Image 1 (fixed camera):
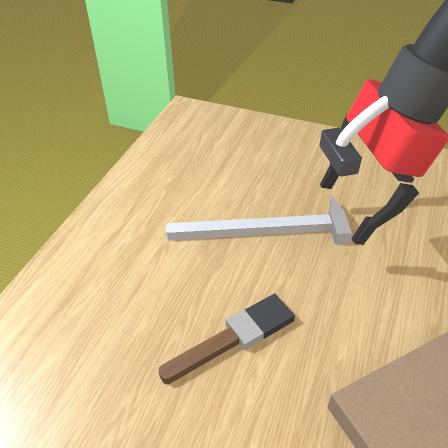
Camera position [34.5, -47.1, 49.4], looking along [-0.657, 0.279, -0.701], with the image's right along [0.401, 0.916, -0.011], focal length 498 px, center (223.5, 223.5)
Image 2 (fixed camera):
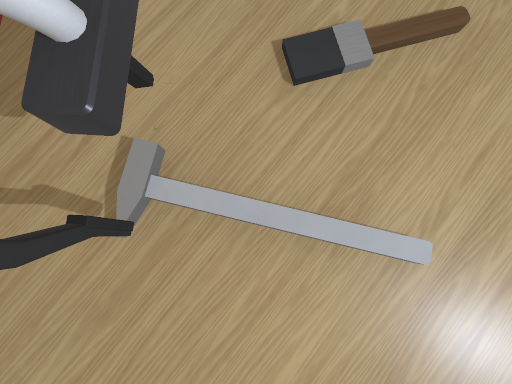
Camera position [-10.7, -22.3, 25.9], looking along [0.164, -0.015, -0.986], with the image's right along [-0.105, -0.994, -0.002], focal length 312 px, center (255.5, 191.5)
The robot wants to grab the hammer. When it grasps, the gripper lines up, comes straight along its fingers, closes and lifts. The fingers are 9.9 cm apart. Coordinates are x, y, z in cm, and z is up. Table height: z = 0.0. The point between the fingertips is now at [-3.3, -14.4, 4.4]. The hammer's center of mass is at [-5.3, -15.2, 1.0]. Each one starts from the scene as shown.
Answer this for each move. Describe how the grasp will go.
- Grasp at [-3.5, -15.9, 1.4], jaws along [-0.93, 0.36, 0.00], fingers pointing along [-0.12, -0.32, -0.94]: It's held firmly, and lifts cleanly.
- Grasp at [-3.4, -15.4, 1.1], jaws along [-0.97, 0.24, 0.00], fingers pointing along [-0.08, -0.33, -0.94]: It's held firmly, and lifts cleanly.
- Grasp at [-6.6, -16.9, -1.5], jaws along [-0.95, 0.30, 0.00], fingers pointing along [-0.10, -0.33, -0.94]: A finger hits the table on the way in.
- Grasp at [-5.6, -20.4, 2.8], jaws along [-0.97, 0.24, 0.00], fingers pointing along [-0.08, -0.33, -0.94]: The fingers miss it, and close on air.
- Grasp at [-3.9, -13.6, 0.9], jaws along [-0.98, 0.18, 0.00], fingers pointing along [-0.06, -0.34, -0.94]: A finger hits the hammer on the way in.
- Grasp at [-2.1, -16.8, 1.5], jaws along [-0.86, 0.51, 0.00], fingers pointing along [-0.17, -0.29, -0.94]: A finger hits the hammer on the way in.
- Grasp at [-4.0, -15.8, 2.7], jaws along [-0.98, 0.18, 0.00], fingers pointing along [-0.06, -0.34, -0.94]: The fingers miss it, and close on air.
